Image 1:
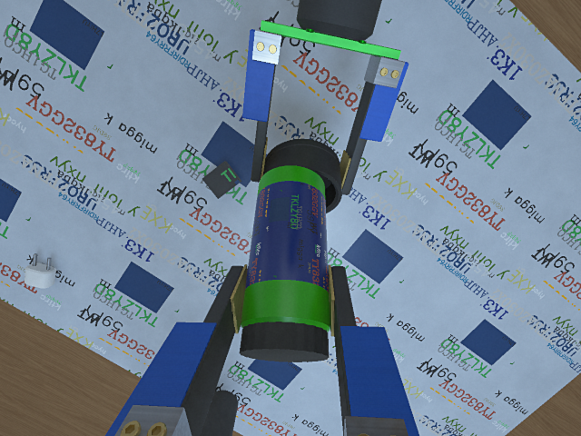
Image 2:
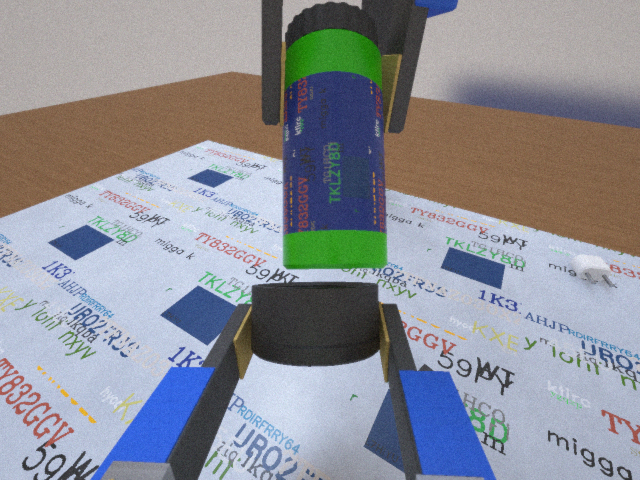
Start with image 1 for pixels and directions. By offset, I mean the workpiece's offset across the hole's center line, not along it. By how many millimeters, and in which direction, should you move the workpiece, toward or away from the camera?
21.8 mm away from the camera

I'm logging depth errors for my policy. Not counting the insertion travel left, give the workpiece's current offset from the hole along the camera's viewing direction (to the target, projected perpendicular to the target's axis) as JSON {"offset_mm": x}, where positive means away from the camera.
{"offset_mm": -21.8}

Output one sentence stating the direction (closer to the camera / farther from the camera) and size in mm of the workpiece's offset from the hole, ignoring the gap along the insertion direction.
The workpiece is 21.8 mm closer to the camera.

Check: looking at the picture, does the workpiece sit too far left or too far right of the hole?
Too far left
